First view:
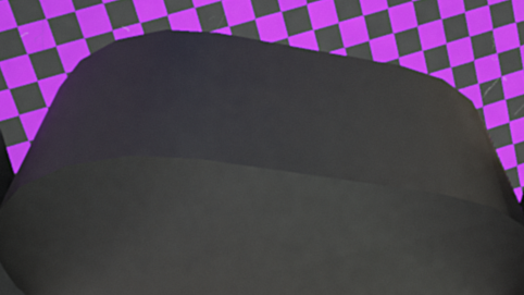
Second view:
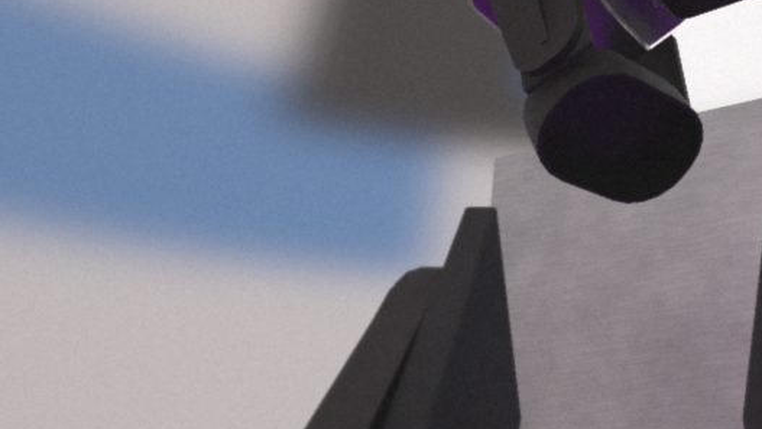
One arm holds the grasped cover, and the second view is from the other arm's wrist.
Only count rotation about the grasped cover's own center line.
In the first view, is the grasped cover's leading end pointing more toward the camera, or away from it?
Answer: Away
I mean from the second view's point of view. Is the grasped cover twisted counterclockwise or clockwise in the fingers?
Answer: Counterclockwise
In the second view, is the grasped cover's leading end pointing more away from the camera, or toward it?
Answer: Toward
